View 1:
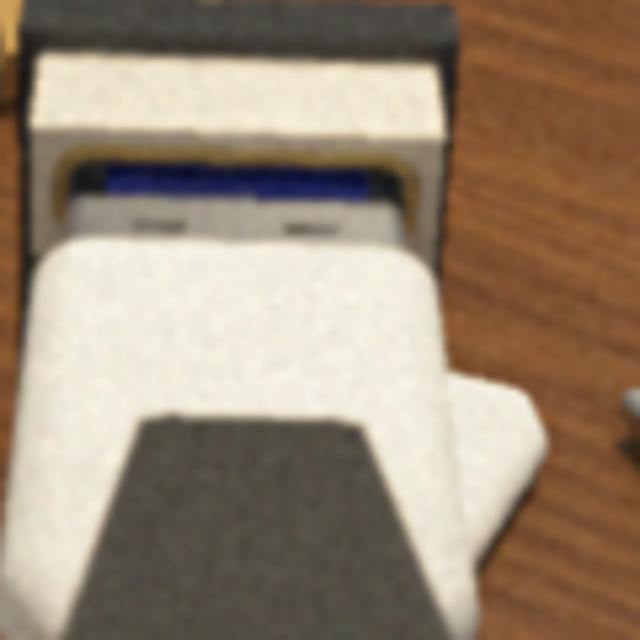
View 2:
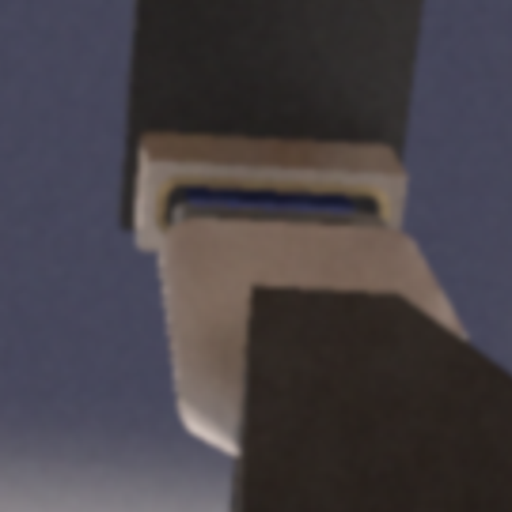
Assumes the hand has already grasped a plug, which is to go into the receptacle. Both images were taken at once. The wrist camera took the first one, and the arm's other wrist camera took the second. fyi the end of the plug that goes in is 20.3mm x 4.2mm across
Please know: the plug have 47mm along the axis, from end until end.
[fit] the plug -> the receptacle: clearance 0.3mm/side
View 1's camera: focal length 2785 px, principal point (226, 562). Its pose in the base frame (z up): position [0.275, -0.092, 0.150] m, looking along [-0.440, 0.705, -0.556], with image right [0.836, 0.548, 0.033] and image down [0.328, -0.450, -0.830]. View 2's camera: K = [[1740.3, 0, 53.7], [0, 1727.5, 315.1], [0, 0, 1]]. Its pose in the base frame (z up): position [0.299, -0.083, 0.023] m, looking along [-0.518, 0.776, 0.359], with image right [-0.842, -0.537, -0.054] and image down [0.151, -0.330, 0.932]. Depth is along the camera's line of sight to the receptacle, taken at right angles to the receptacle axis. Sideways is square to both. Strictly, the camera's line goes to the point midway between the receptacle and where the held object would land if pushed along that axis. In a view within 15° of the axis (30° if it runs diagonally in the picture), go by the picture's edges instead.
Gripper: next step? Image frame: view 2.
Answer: It's lined up and straight, so slide it straight in.
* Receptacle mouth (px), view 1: (236, 197)
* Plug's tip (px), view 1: (234, 229)
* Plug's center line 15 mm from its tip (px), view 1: (234, 351)
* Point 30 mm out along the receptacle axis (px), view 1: (237, 451)
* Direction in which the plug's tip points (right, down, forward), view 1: [0.00, -0.55, 0.83]
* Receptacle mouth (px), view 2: (272, 212)
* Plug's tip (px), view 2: (278, 229)
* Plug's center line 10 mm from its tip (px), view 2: (290, 264)
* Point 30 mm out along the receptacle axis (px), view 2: (311, 324)
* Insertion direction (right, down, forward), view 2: [0.01, -0.36, 0.93]
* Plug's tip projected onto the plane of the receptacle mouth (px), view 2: (273, 214)
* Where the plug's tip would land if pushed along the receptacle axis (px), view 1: (234, 195)
